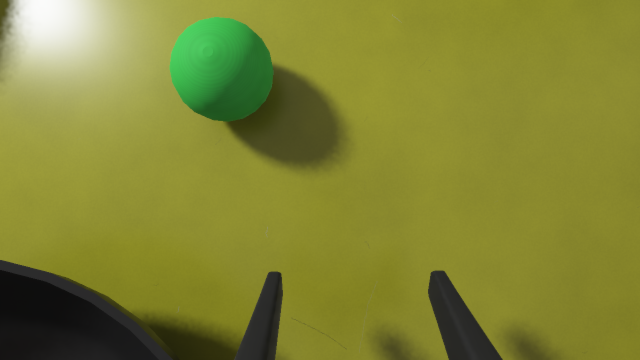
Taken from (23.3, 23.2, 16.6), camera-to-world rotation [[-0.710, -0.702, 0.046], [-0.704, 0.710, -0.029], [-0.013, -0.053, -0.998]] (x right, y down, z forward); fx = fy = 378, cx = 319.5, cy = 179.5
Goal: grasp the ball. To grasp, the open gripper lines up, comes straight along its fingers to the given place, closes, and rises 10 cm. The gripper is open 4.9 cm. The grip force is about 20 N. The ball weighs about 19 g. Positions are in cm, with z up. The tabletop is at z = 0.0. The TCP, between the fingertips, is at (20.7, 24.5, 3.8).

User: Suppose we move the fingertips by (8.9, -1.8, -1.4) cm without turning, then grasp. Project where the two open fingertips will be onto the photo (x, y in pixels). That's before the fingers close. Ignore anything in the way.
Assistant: (156, 75) and (283, 73)

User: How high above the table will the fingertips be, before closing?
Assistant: 2.4 cm

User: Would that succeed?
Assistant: Yes.

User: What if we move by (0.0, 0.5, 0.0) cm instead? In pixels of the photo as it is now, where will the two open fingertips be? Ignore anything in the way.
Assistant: (272, 294) and (419, 293)

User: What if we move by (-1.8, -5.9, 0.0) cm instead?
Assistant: (445, 195) and (591, 194)
